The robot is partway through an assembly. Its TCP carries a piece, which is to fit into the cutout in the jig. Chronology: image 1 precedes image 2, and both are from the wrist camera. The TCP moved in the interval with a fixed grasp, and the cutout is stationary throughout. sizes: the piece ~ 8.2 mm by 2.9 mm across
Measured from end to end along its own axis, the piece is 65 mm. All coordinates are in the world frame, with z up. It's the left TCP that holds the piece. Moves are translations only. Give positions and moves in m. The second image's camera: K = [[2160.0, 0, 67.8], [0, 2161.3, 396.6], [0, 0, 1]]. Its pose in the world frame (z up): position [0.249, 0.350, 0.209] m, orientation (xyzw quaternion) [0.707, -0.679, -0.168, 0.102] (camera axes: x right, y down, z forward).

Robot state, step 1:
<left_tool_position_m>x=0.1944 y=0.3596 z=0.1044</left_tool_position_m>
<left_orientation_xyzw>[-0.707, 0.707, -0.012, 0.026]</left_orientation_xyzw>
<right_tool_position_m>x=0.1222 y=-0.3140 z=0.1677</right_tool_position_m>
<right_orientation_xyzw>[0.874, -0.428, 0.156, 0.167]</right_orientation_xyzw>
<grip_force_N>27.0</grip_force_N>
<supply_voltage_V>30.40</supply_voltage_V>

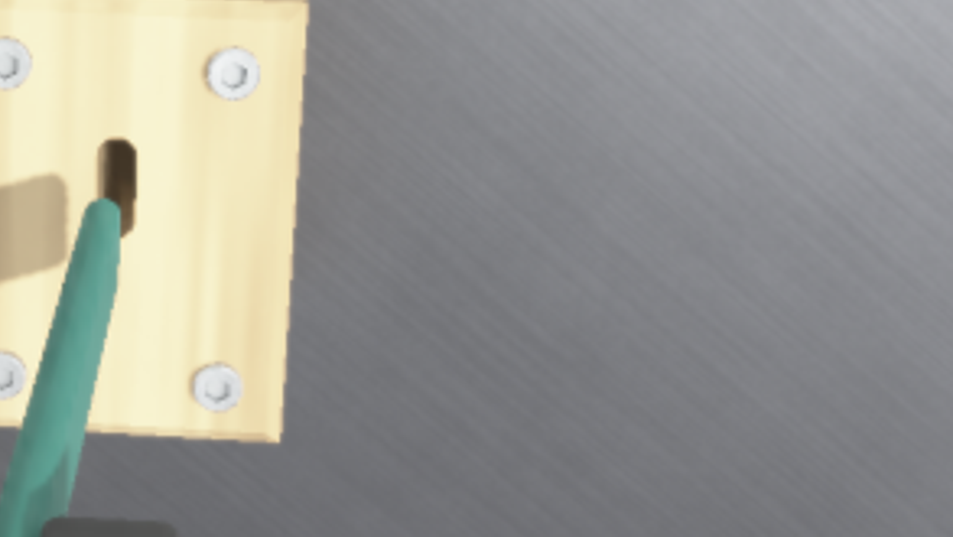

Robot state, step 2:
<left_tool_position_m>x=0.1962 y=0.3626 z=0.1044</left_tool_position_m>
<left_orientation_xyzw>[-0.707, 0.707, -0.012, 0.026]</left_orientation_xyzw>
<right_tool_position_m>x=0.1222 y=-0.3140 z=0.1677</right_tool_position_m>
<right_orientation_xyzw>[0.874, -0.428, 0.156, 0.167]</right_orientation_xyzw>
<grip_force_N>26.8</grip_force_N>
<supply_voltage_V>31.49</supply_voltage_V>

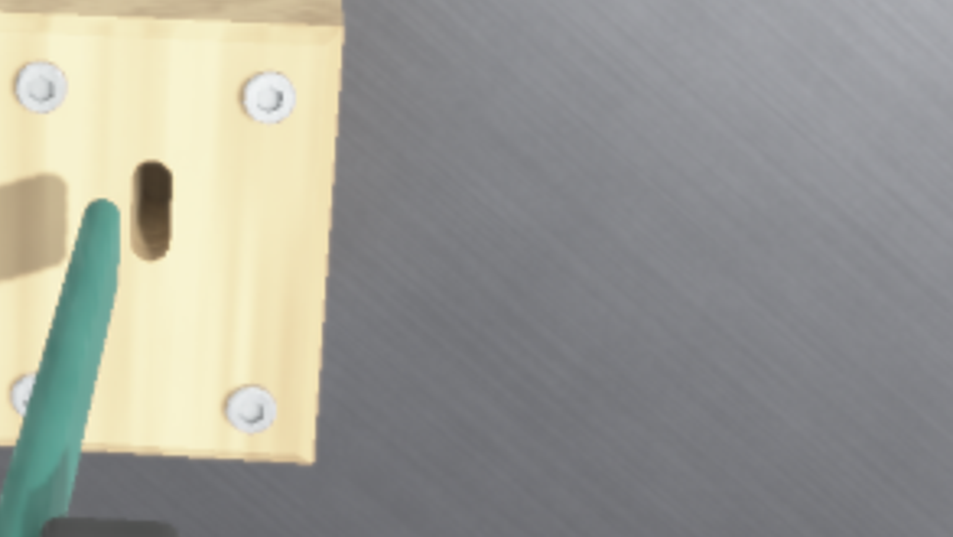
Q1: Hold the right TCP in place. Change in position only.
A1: x=0.0000 y=0.0000 z=0.0000
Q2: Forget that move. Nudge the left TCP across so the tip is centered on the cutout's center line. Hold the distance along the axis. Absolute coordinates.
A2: x=0.1960 y=0.3595 z=0.1044
